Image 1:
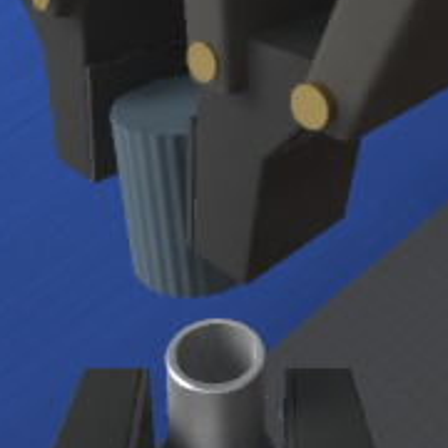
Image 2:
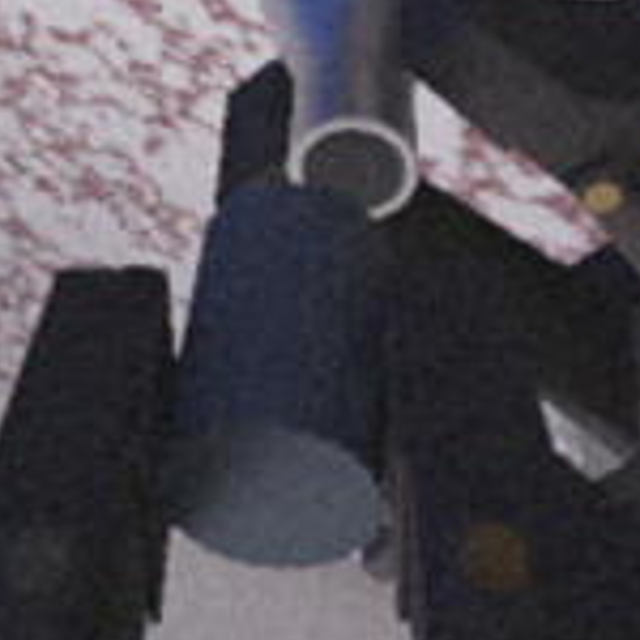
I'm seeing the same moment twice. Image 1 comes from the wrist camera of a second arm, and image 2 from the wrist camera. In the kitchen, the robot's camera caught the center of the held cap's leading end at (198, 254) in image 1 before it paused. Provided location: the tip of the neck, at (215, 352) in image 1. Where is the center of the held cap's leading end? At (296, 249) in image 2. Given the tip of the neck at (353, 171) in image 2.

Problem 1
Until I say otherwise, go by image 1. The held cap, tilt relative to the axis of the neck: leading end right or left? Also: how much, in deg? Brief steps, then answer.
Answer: Leading end at (198, 254)
20 mm back along its center line: (186, 141)
If it were straight, that would be at (195, 140)
The difference has a component of 9.1 px left
At about 6.77 px/mm, that's 9.1 / 6.77 = 1.3 mm
Its rear end leans asin(1.3 / 20) = 4° that way, so its leading end points right
Final answer: right, 4 degrees

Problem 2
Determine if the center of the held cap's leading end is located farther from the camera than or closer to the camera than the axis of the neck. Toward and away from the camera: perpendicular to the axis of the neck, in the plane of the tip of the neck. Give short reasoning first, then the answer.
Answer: Image 1: leading end at (198, 254), neck at (215, 352)
Image 2: leading end at (296, 249), neck at (353, 171)
Let g be the gap along the axis, d the offset away from image 1's camera, and s the offset to the right in image 1
s ≈ -2.3 mm
In image 1 it looks 14.3 mm out along the axis: 0.73 g + 0.68 d + 0.01 s = 14.3
In image 2 it looks 8.1 mm out along the axis: 0.68 g - 0.48 d - 0.55 s = 8.1
Solving: g = 14.2 mm, d = 5.8 mm
Final answer: farther
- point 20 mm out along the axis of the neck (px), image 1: (213, 243)
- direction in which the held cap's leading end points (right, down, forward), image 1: [0.07, 0.93, 0.35]
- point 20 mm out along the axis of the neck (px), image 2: (350, 312)
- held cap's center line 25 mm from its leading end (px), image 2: (270, 484)
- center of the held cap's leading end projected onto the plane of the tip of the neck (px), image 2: (304, 155)
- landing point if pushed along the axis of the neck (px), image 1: (200, 326)

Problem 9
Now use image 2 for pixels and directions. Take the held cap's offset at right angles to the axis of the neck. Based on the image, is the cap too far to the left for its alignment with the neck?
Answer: Yes

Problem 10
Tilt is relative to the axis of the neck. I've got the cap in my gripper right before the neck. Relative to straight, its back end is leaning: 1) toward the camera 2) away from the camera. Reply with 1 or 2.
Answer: 2

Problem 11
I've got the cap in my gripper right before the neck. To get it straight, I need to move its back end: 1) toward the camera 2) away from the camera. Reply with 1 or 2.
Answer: 1
